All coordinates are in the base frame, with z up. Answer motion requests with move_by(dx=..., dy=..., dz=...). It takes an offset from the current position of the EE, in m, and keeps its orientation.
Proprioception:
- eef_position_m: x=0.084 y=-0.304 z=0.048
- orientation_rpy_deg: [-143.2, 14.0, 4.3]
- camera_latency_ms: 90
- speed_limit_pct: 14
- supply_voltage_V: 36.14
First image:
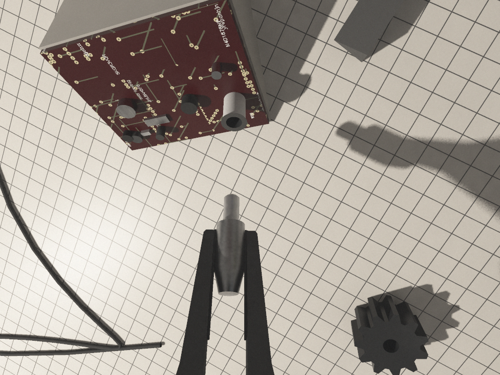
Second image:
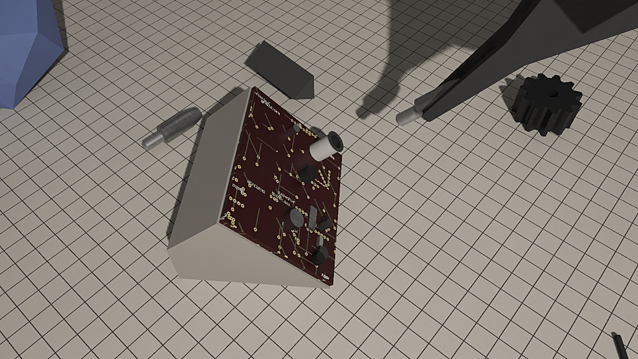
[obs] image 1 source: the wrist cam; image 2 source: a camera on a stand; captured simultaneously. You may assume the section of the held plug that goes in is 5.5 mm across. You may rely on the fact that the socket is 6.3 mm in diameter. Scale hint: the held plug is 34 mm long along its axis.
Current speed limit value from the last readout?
14%
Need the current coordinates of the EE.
x=0.084 y=-0.304 z=0.048
